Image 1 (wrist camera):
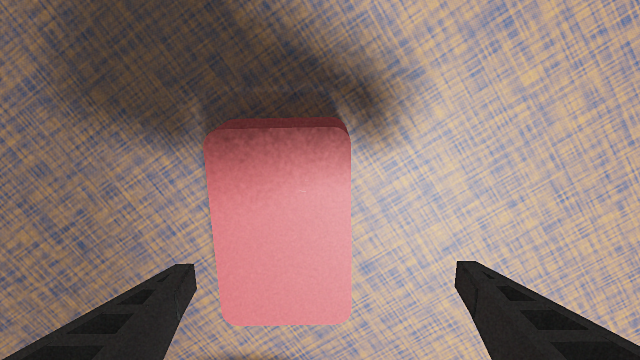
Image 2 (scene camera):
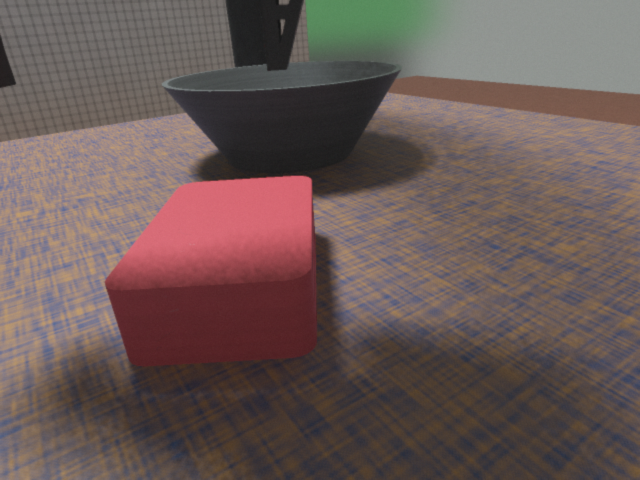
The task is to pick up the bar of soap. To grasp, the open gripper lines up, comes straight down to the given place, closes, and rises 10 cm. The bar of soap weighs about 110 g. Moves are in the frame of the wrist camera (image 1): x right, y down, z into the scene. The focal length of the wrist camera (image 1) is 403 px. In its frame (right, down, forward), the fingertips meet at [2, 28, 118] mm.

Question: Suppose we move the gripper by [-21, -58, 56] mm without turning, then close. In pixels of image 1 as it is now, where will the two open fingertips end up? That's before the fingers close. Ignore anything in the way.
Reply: [188, 111] and [364, 108]

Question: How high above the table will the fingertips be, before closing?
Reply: 6 mm

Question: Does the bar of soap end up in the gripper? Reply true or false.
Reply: false
